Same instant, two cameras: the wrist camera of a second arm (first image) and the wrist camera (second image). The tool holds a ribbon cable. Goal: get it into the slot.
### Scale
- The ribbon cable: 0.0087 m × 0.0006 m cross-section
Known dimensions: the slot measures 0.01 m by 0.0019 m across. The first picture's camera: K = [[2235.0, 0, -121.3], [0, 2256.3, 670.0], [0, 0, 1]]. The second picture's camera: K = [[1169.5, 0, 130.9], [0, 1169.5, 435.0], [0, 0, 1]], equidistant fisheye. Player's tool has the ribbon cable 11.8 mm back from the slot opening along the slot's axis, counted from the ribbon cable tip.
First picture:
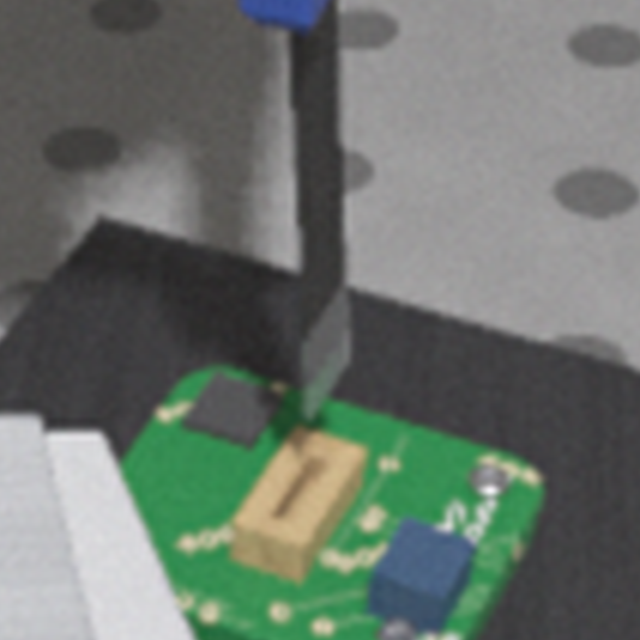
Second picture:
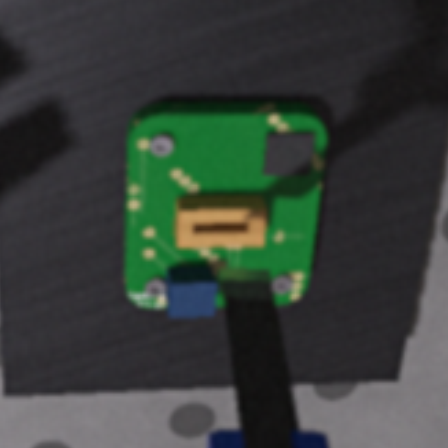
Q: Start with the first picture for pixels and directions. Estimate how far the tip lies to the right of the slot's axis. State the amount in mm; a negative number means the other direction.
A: 1.9
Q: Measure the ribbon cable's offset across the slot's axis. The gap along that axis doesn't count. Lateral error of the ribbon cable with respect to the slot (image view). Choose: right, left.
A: Right
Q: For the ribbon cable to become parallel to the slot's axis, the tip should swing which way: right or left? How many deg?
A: Left, 5°
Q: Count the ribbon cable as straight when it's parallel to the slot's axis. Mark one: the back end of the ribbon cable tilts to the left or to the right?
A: left
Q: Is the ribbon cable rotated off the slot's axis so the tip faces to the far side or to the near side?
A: Far side
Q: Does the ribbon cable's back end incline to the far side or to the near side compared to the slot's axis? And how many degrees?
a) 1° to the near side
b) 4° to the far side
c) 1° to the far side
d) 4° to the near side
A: d
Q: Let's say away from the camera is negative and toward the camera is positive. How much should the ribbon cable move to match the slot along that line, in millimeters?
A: +1.6 mm
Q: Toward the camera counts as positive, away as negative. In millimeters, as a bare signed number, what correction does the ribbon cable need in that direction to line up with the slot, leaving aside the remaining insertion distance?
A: 1.6
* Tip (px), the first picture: [328, 387]
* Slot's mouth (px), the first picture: [300, 485]
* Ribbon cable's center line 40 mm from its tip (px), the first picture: [314, 42]
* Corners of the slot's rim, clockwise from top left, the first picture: [311, 452], [329, 457], [288, 520], [270, 514]
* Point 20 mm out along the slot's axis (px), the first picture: [312, 330]
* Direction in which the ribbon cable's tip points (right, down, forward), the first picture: [0.18, 0.62, 0.76]
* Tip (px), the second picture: [244, 270]
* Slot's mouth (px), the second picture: [222, 228]
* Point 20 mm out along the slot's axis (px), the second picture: [240, 291]
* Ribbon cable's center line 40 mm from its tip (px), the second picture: [266, 407]
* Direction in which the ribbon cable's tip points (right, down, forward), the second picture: [0.00, -0.61, 0.79]
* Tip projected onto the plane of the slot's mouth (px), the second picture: [233, 234]
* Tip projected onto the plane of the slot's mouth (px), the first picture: [320, 476]
